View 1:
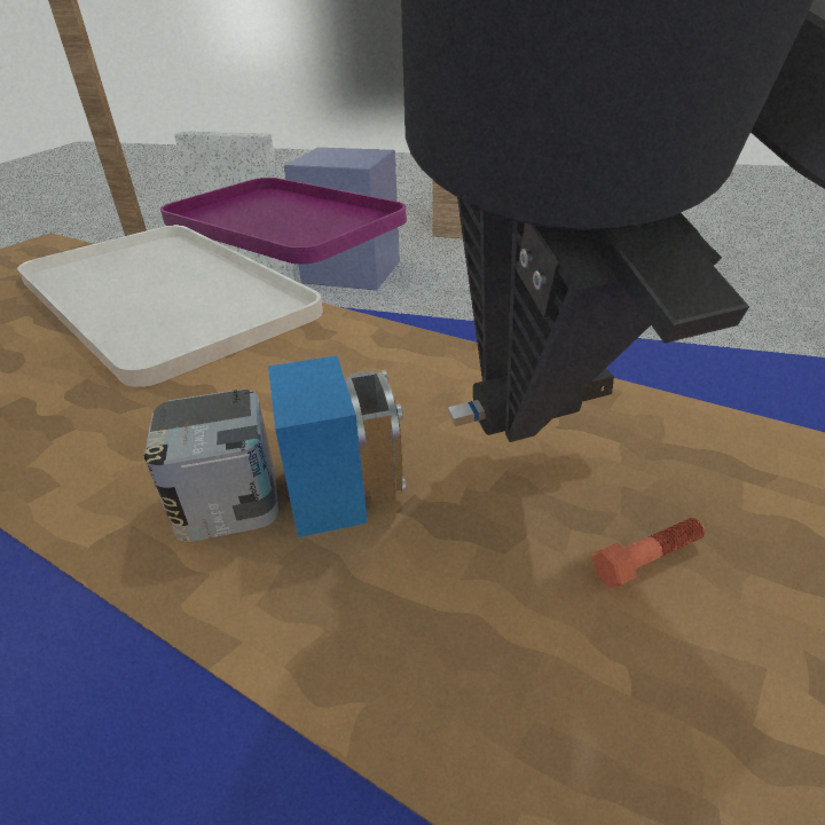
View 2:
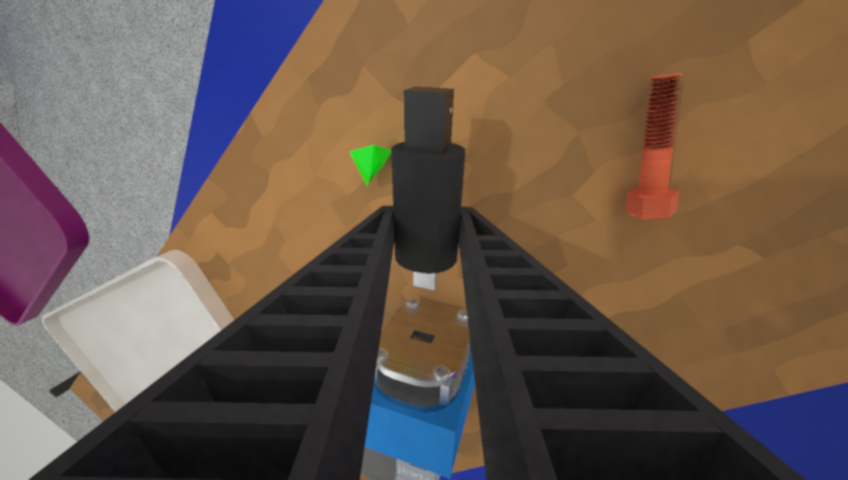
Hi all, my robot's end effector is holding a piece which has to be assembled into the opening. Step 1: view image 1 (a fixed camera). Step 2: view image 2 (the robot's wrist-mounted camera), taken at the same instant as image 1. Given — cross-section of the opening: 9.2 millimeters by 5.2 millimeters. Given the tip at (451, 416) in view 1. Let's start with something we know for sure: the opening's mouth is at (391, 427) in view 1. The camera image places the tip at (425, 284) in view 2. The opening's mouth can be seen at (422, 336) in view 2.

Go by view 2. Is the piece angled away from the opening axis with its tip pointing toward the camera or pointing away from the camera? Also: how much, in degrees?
5° away
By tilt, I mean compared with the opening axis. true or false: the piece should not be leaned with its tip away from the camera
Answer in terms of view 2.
true
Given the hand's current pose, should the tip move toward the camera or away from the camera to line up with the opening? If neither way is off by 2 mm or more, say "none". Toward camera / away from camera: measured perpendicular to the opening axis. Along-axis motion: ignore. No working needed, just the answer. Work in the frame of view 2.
none
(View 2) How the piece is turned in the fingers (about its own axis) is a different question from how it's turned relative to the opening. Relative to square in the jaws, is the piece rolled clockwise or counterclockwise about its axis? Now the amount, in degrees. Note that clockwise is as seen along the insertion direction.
18° clockwise
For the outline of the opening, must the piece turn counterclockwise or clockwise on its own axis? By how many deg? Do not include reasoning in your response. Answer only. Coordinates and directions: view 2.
0°
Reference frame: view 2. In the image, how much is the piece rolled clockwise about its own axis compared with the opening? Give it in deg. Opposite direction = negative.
0
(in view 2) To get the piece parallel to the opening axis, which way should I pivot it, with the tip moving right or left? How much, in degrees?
1° left
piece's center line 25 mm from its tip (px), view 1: (510, 401)
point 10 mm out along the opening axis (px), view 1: (415, 422)
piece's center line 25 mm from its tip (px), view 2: (426, 225)
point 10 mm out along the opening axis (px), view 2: (423, 316)
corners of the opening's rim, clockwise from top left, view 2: (414, 330), (435, 335), (431, 343), (409, 337)
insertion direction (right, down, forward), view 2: [-0.04, 0.90, 0.43]
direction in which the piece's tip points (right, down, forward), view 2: [-0.01, 0.86, 0.51]
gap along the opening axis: 0.0248 m
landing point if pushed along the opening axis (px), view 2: (423, 336)
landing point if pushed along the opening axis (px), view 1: (391, 427)
